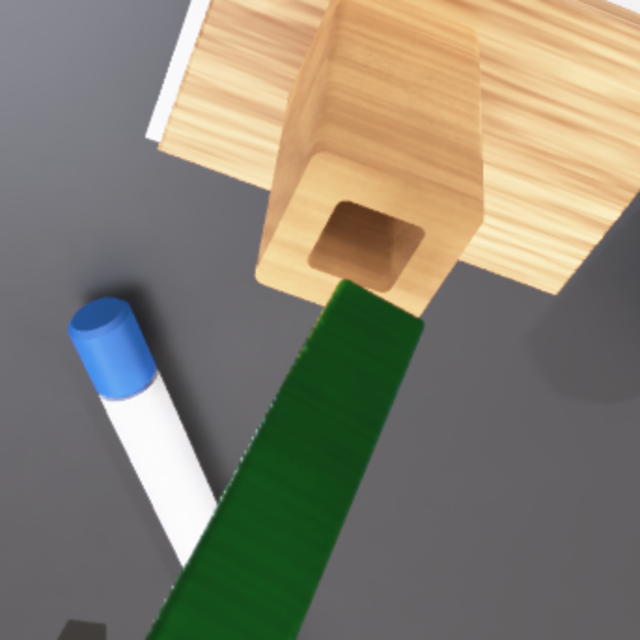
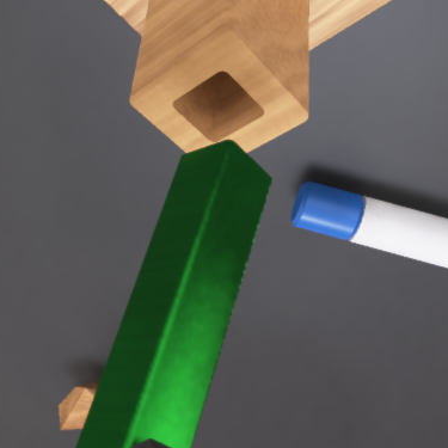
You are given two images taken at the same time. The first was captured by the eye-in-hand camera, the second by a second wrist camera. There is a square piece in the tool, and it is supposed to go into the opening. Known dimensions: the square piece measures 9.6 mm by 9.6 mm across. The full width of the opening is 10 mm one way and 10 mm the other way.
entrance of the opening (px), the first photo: [364, 248]
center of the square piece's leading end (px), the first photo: [364, 331]
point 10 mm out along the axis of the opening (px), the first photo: [359, 310]
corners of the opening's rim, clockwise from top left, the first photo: [340, 197], [428, 229], [387, 295], [303, 265]
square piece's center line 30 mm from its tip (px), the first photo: [265, 538]
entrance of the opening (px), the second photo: [218, 108]
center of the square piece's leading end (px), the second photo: [226, 168]
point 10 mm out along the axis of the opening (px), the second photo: [213, 159]
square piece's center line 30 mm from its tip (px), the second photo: [159, 369]
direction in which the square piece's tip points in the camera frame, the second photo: [0.31, -0.89, 0.34]
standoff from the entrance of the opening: 11.2 mm
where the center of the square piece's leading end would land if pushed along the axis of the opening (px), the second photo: [231, 110]
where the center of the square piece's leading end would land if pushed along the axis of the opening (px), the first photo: [370, 261]
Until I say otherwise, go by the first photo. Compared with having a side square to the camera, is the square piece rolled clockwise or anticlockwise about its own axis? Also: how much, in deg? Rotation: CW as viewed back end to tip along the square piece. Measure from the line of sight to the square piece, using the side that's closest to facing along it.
clockwise, 5.2 degrees
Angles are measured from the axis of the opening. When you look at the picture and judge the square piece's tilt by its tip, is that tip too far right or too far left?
The tip is too far right.
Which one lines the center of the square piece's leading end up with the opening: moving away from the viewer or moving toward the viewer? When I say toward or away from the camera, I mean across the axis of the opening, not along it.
toward
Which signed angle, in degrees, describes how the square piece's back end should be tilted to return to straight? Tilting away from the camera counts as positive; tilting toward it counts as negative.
+6.3°
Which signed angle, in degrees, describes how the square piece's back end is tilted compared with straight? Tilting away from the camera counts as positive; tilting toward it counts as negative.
-6.3°
